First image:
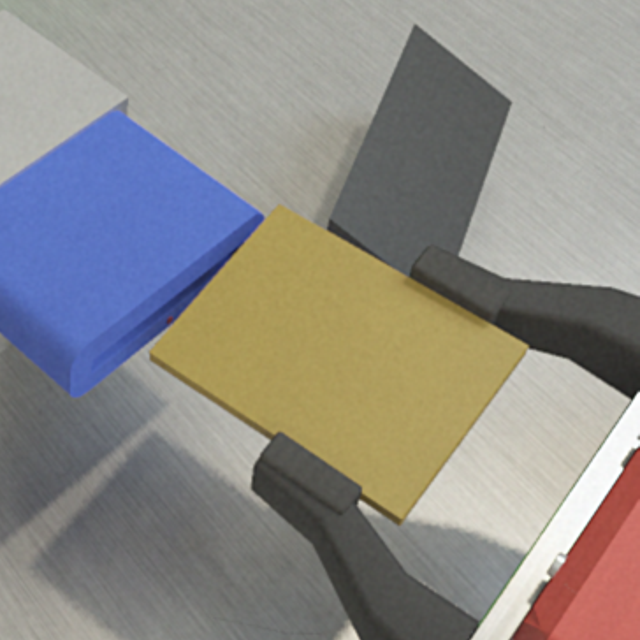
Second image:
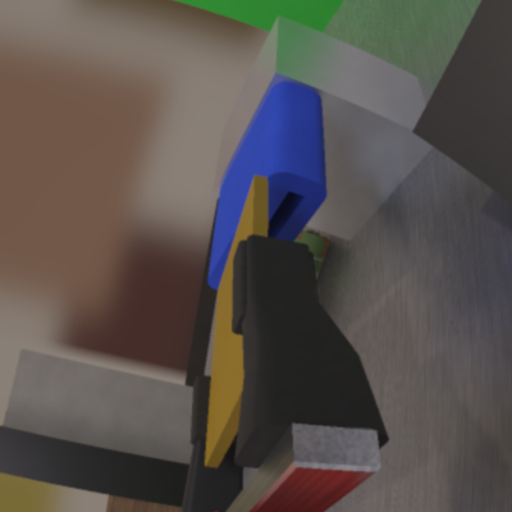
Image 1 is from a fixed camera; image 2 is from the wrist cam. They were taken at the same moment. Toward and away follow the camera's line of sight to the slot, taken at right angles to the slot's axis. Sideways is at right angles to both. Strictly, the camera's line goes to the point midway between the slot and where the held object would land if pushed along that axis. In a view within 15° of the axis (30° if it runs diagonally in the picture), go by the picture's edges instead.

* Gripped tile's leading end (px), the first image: x=215, y=279
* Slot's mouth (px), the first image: x=170, y=305
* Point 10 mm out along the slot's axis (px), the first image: x=203, y=332
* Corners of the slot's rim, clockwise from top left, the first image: x=92, y=360, x=244, y=241, x=242, y=254, x=91, y=374
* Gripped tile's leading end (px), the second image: x=240, y=238
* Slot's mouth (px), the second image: x=263, y=243
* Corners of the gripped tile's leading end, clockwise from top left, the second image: x=254, y=174, x=267, y=176, x=228, y=290, x=218, y=288
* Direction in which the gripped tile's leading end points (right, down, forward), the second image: [0.03, -0.84, 0.55]
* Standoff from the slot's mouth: 6.5 mm
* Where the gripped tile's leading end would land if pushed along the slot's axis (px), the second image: x=241, y=222
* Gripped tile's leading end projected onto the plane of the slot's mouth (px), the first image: x=193, y=262

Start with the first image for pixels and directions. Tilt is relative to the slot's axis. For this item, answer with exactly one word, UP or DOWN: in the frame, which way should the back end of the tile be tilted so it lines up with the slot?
DOWN

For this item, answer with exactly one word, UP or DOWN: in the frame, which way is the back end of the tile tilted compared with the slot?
UP

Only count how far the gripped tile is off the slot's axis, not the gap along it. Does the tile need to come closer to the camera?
No.

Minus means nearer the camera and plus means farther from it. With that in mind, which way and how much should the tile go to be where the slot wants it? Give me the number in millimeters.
+4.7 mm

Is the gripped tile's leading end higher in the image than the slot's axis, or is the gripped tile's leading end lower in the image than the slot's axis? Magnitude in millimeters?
10.7 mm higher

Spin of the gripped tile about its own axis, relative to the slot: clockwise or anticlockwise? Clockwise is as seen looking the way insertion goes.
Anticlockwise

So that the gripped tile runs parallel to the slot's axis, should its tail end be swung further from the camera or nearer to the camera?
Nearer

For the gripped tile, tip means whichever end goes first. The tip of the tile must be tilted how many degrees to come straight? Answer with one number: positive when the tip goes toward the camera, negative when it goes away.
-3°

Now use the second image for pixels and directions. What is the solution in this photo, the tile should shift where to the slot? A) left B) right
B

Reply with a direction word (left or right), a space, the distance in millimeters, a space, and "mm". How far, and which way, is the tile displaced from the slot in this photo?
left 7.1 mm
